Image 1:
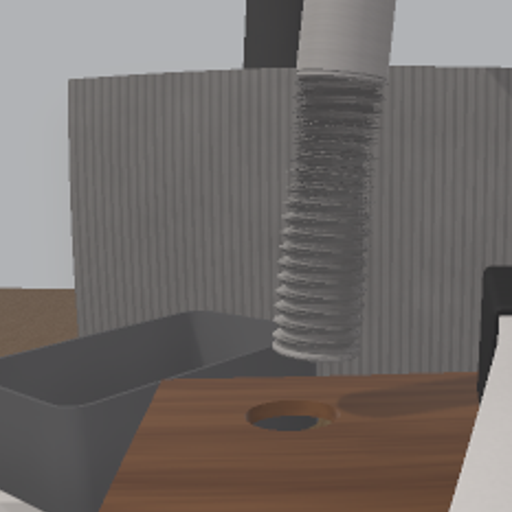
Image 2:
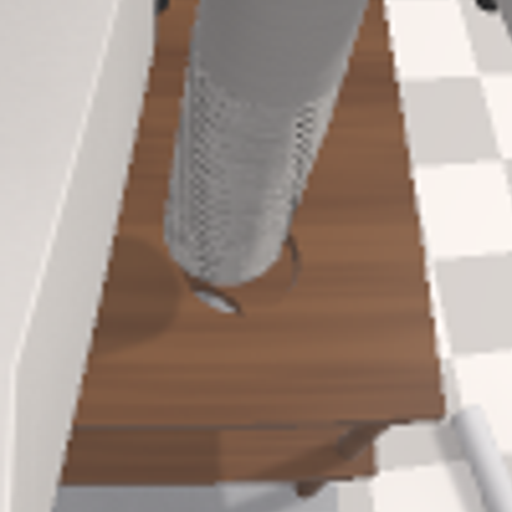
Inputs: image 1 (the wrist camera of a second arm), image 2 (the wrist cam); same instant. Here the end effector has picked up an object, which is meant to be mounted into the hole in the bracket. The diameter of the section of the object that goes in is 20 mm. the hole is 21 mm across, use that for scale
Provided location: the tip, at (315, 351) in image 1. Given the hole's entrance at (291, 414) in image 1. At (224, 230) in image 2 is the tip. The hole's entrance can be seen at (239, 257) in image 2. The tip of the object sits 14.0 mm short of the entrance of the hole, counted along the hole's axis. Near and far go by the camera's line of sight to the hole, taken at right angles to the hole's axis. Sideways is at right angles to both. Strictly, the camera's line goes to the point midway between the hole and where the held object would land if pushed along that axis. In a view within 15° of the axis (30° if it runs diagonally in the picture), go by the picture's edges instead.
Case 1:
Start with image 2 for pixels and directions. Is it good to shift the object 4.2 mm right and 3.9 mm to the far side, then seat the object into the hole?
No. Tilt the object's tail end 5° right and 3° to the far side, pivoting on its tip. Then make that move, and guide it straight in.
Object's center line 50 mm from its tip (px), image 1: (337, 122)
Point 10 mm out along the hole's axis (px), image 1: (290, 371)
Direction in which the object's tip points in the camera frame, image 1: [-0.10, 0.98, 0.19]
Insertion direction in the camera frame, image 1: [-0.01, 0.98, 0.21]
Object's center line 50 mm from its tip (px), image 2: (263, 78)
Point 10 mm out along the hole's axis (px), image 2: (252, 233)
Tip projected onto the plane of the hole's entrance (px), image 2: (207, 264)
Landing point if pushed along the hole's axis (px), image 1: (316, 412)
